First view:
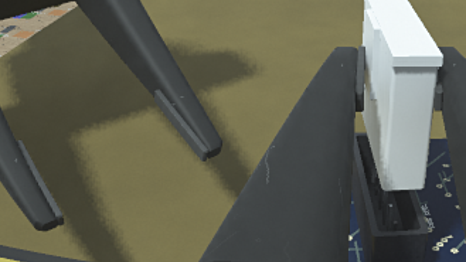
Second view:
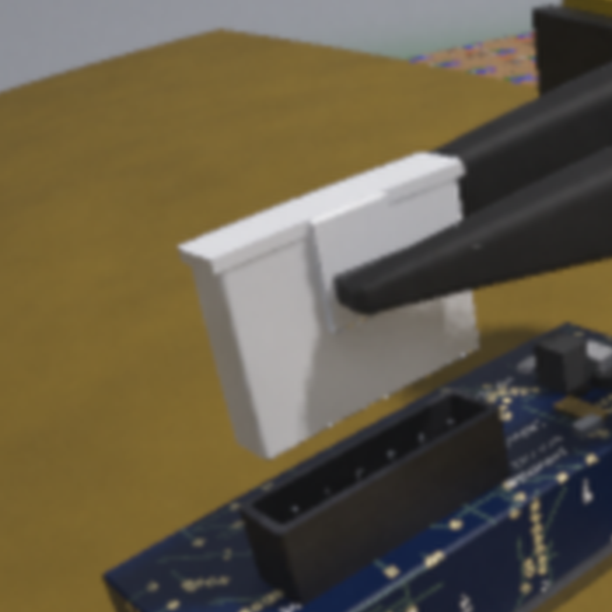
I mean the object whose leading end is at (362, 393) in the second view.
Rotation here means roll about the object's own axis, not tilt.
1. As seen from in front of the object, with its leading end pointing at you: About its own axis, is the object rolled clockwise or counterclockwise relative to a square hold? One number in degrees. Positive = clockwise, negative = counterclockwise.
+8.2
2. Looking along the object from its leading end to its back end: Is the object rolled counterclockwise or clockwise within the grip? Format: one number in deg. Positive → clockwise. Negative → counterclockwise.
+8.2
